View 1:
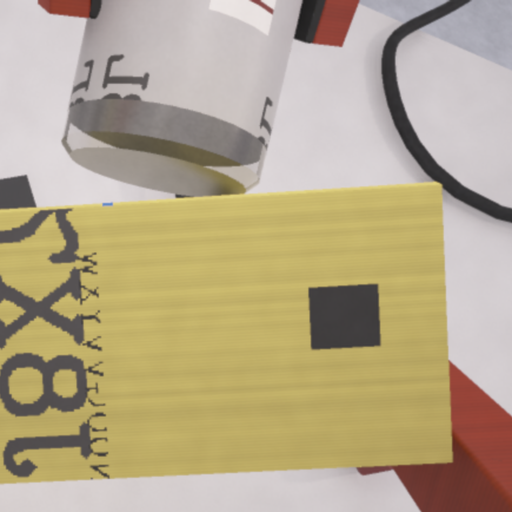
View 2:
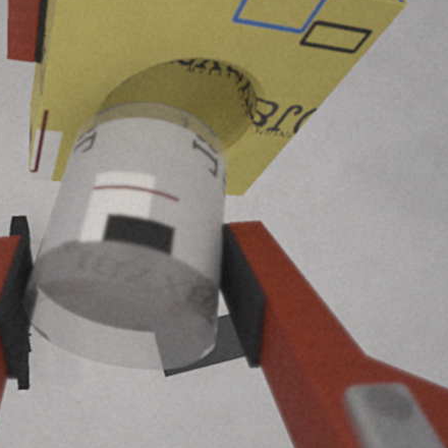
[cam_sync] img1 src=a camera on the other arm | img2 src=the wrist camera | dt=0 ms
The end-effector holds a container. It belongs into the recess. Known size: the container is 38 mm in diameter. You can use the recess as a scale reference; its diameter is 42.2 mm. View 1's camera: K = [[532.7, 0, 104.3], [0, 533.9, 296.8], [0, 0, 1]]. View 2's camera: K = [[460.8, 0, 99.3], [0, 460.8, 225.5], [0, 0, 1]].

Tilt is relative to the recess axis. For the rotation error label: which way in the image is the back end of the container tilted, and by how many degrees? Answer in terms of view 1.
Right, 16°
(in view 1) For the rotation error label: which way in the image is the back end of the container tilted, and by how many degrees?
Right, 16°
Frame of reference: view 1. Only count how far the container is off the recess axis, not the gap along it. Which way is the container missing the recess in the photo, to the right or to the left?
It's missing it to the right.
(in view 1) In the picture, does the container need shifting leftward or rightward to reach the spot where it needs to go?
It needs shifting leftward.
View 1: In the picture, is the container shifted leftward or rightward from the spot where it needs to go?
It's shifted rightward.
